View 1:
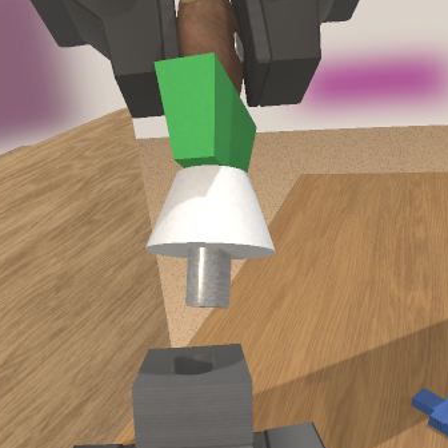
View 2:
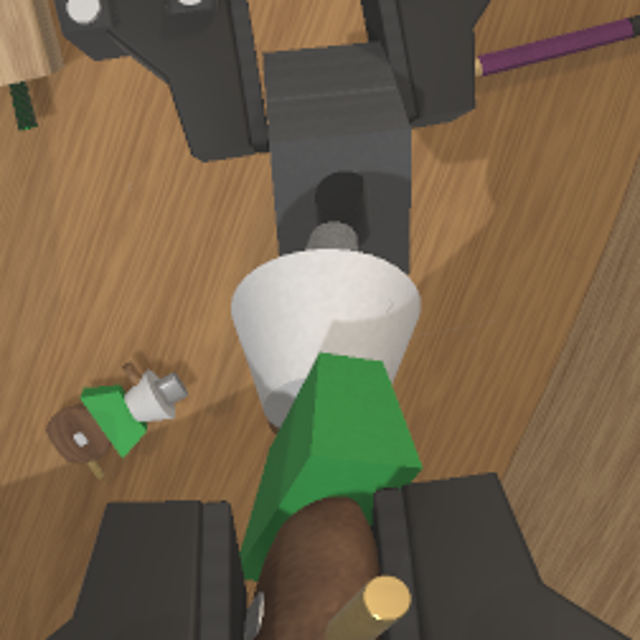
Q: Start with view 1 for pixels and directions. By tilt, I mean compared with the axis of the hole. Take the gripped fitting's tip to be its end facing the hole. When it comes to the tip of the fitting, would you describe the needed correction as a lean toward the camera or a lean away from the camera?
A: Away
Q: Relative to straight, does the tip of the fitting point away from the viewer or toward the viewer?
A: toward
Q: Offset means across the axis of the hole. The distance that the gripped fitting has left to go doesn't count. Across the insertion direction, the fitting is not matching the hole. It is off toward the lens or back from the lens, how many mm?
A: Toward the lens, 1.8 mm.
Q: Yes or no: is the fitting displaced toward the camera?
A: Yes
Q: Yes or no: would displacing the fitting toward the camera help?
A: No
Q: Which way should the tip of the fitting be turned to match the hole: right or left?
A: Right
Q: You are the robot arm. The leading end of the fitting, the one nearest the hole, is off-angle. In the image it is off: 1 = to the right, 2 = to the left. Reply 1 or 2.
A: 2
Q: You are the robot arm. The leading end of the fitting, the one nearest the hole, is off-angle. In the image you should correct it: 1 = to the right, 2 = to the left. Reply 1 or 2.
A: 1
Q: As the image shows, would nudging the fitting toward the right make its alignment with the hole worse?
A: Yes
